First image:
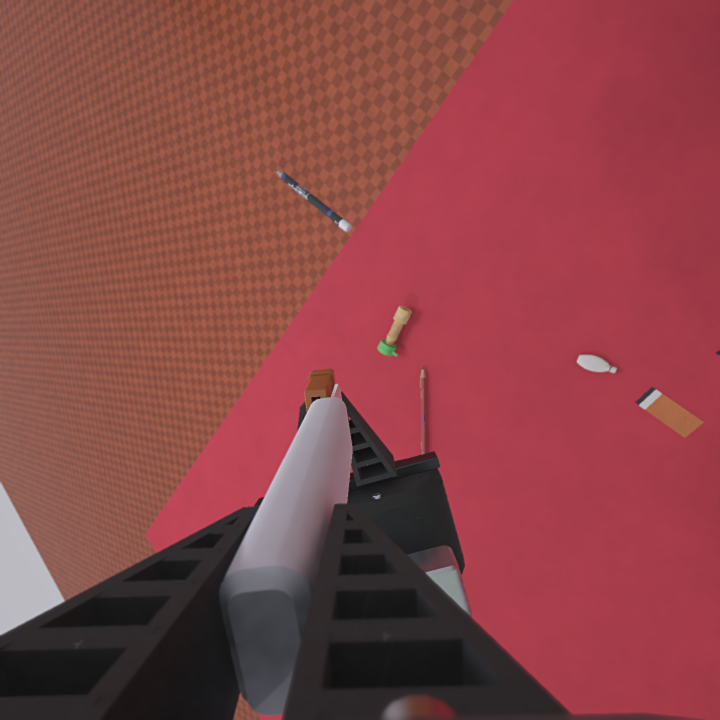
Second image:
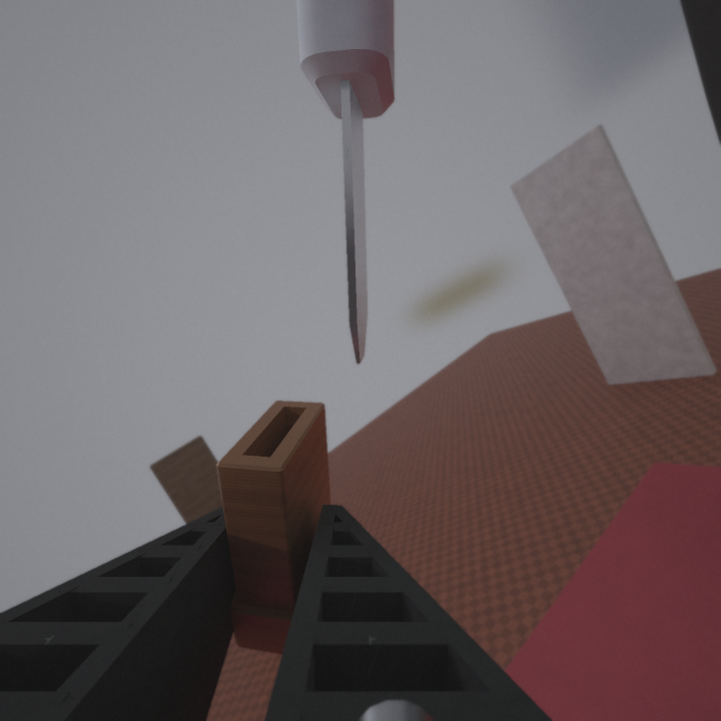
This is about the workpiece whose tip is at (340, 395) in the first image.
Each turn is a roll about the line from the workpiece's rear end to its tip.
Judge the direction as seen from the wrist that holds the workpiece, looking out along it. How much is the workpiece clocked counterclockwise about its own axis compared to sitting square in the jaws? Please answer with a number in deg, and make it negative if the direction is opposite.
+6

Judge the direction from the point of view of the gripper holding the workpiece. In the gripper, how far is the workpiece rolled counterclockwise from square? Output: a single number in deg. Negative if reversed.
+6

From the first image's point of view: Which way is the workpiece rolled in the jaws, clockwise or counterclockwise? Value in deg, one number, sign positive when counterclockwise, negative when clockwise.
+6

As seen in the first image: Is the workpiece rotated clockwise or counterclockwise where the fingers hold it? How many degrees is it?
counterclockwise, 6 deg
